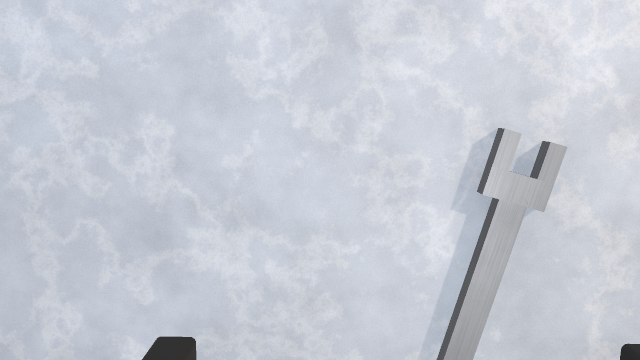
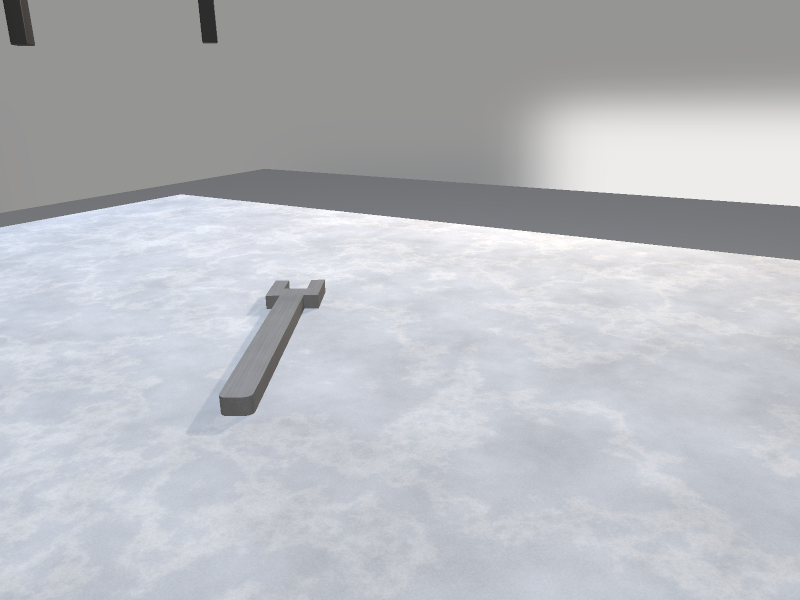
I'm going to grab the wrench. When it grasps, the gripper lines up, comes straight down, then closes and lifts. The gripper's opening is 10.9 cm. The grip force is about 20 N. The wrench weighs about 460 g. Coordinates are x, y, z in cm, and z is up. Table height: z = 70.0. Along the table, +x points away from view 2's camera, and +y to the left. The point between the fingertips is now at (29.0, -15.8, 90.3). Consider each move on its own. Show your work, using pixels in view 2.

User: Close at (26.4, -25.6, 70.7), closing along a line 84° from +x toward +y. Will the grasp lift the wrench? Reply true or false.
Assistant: Open fingertips: (207, 325) and (354, 327)
Their height above the table: 0.7 cm
Way in: clear.
The fingers overlap it by 0.5 cm from their tips.
Width at the pads: 2.0 cm
Once gripped, the pads press on it head-on.
Weight: about 460 g
Center of mass: (278, 327), 0.1 cm horizontally from the middle of where it's gripped
The pads can hold that.
Answer: true

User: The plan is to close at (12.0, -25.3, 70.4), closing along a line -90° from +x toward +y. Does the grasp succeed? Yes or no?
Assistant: Open fingertips: (128, 426) and (333, 421)
Their height above the table: 0.4 cm
Way in: clear.
Between the pads: nothing. They close 0.8 cm to the side of it.
Answer: No

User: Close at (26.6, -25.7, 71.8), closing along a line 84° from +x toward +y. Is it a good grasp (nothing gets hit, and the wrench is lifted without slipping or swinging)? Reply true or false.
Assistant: Open fingertips: (208, 310) and (355, 312)
Their height above the table: 1.8 cm
Way in: clear.
Between the pads: nothing. They close 0.6 cm short of it.
Answer: false

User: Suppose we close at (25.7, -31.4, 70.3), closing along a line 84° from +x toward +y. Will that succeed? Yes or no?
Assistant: Open fingertips: (284, 332) and (434, 334)
Their height above the table: 0.3 cm
Way in: a finger hits the wrench at (286, 317).
Answer: No

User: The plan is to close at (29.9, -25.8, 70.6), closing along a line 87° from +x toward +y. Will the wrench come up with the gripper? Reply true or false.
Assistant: Open fingertips: (220, 311) and (359, 310)
Their height above the table: 0.6 cm
Way in: clear.
The fingers overlap it by 0.5 cm from their tips.
Width at the pads: 1.9 cm
Once gripped, the pads press on it head-on.
Weight: about 460 g
Center of mass: (278, 327), 3.6 cm horizontally from the middle of where it's gripped
The pads can hold that.
Answer: true

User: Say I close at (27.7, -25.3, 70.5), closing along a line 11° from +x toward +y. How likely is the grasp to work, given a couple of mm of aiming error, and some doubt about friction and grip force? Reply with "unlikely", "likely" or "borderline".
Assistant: Open fingertips: (276, 301) and (281, 349)
Their height above the table: 0.5 cm
Way in: a finger hits the wrench at (280, 340).
Answer: unlikely

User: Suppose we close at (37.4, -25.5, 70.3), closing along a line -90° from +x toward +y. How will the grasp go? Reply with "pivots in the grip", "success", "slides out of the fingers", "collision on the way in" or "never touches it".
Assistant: Open fingertips: (237, 288) and (361, 286)
Their height above the table: 0.3 cm
Way in: clear.
The fingers overlap it by 0.8 cm from their tips.
Width at the pads: 4.1 cm
Once gripped, the pads press on it head-on.
Weight: about 460 g
Center of mass: (278, 327), 10.4 cm horizontally from the middle of where it's gripped
That's more twist than the pads can resist.
Answer: pivots in the grip

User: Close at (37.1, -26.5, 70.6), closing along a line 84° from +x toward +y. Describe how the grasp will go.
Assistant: Open fingertips: (249, 284) and (372, 285)
Their height above the table: 0.6 cm
Way in: clear.
The fingers overlap it by 0.5 cm from their tips.
Width at the pads: 4.3 cm
Once gripped, the pads press on it head-on.
Weight: about 460 g
Center of mass: (278, 327), 10.3 cm horizontally from the middle of where it's gripped
That's more twist than the pads can resist.
Answer: It swings in the fingers, since they grip too far from its center of mass.
